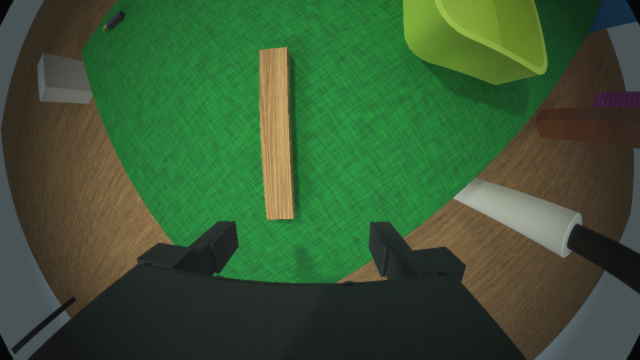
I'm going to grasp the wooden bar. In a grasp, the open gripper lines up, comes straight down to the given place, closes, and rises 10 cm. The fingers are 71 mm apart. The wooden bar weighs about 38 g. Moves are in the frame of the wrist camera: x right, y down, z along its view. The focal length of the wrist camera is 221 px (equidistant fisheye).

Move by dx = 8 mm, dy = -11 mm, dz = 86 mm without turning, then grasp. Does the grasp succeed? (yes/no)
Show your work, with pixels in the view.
Open fingertips: (279, 199) and (357, 199)
Their height above the table: 10 mm
Way in: a finger hits the wooden bar at (277, 209).
Answer: no

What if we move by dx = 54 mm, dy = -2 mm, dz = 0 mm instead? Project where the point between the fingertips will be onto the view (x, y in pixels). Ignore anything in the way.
(401, 229)

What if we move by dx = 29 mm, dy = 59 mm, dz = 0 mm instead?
(352, 325)

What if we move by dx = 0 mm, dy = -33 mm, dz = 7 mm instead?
(302, 173)

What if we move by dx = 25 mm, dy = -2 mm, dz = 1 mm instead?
(349, 230)
